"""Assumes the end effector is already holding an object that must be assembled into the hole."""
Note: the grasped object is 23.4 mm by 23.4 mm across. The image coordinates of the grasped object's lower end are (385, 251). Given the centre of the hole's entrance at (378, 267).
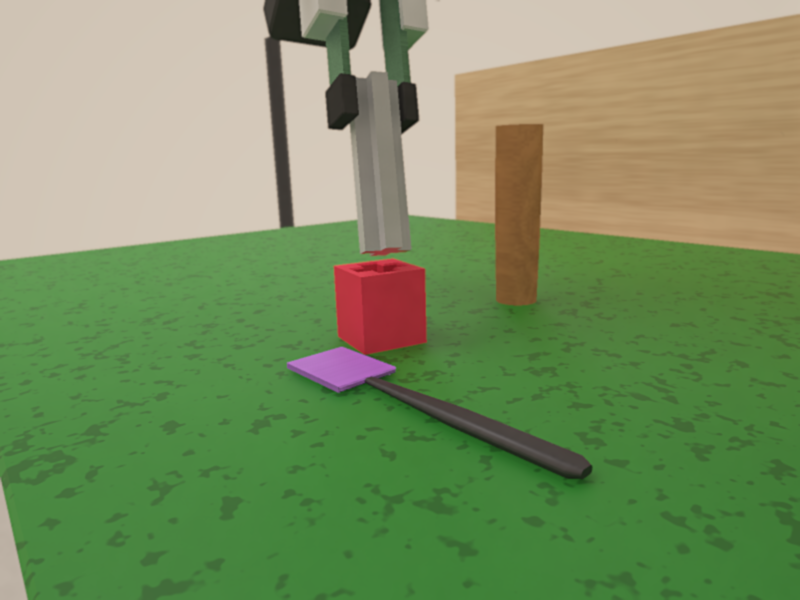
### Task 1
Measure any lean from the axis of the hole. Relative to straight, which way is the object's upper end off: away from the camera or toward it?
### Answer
Its upper end is off away from the camera.
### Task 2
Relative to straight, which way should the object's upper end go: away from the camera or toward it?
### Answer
Its upper end should go toward the camera.
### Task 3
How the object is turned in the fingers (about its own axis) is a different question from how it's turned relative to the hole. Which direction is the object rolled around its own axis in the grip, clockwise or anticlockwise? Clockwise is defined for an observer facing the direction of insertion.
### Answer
Clockwise
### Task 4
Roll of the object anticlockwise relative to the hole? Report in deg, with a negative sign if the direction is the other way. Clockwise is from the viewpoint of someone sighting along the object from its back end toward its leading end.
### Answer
-6
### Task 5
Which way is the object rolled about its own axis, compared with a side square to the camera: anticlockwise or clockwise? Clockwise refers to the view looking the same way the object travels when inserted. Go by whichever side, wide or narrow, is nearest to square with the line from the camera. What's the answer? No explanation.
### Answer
Anticlockwise
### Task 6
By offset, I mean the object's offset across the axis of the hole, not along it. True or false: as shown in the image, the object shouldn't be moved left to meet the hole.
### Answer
False
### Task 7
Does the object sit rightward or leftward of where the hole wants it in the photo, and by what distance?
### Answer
Rightward, 4 mm
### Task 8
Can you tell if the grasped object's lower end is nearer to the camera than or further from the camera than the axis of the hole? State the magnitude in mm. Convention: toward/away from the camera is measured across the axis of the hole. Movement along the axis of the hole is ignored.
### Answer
Can't tell exactly from this view: probably between 15 mm nearer and 3 mm nearer. I'd look again from closer, or from another side.
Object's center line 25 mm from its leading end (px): (381, 200)
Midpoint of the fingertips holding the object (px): (373, 125)
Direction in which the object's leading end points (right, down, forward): [0.09, 0.99, -0.06]
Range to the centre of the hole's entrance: 29.0 cm
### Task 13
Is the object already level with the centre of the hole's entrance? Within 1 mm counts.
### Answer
No
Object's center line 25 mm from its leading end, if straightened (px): (383, 199)
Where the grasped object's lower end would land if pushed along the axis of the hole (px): (386, 269)
